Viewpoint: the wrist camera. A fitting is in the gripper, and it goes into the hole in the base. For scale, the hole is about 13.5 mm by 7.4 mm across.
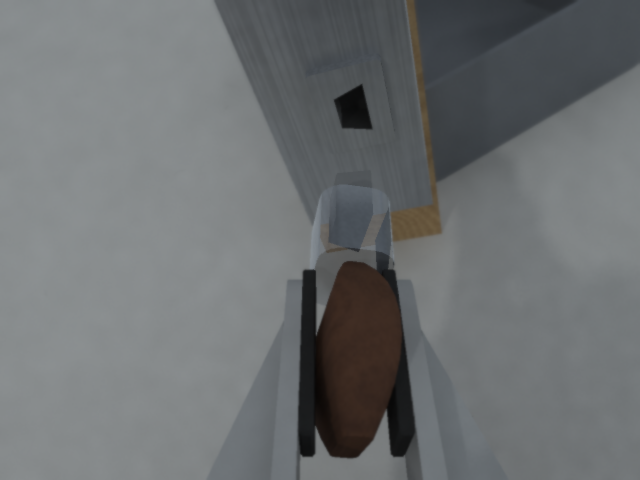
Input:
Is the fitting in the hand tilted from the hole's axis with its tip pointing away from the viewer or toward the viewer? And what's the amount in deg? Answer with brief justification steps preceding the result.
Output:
If it were straight, the fitting would be seen about 45° from end-on
It's seen about 46° from end-on
Its back end leans 46 - 45 = 1° away from the viewer, so its tip points toward the viewer
So: 1° toward
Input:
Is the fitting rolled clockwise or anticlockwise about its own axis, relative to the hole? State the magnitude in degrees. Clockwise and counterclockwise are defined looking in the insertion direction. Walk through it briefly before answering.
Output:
Across its tip, its midline runs from [333, 186] to [363, 190]
Matched to the hole, that would run from [334, 190] to [363, 185]
So it's rolled about 24° clockwise
So: 24° clockwise
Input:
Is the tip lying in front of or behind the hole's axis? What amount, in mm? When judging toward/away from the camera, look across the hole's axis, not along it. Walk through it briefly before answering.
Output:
Tip at [348, 188], hole at [352, 110]
Gap along the axis ≈ 25.6 mm
Pushed straight in, it lands at [344, 114]
Its miss has a component of 2.6 px away from the viewer
Scale that way ≈ 3.45 px/mm
Offset = 2.6 / 3.45 = 0.8 mm
So: 0.8 mm behind
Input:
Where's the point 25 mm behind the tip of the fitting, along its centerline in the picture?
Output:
[349, 290]
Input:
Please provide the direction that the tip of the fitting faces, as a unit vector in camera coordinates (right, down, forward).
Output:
[0.03, -0.79, 0.62]
